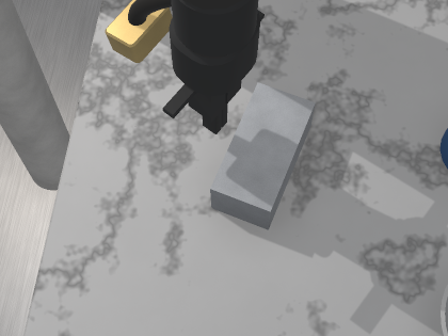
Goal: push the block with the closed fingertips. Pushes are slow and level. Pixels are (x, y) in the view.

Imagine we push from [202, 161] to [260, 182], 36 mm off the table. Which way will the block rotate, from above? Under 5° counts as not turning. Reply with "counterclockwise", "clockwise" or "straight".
counterclockwise
